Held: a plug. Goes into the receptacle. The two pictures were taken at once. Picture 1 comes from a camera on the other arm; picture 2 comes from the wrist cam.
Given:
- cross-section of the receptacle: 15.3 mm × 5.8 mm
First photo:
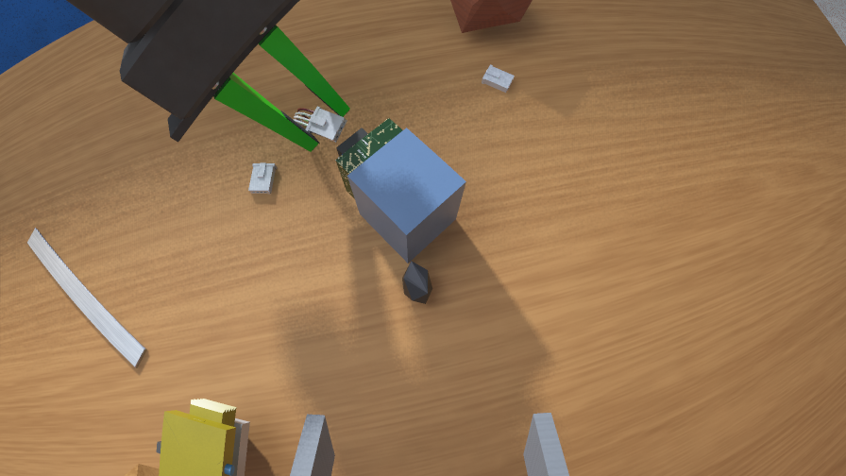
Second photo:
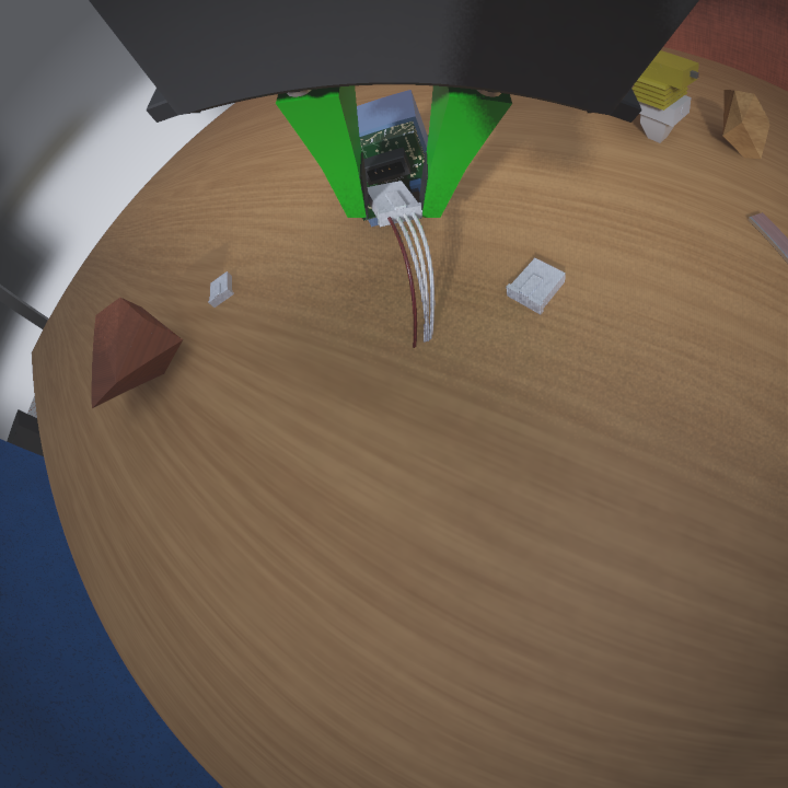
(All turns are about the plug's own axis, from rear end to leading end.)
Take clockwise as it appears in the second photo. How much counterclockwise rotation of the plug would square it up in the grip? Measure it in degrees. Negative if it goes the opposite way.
-1
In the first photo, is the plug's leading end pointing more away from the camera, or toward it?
Toward
